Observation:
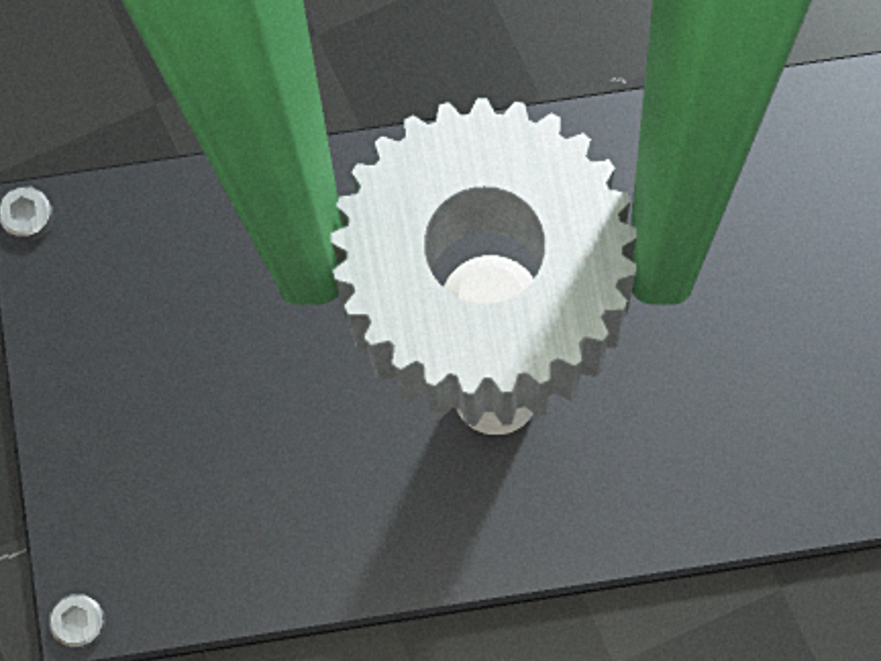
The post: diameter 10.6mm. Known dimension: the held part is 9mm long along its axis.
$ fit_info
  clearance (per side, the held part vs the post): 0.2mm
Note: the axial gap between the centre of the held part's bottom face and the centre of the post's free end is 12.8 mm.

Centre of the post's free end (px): [490, 296]
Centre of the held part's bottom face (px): [486, 287]
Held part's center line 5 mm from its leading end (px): [485, 264]
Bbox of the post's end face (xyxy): [458, 265, 521, 326]
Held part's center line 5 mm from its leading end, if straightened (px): [484, 264]
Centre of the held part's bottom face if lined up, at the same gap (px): [486, 241]
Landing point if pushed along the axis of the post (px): [489, 338]

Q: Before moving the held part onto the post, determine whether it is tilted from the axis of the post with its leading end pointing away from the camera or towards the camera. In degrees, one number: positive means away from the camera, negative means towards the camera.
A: 0.5

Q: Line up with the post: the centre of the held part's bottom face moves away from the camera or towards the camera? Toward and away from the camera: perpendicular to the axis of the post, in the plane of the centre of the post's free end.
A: Away

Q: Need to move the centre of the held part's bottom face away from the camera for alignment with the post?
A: Yes
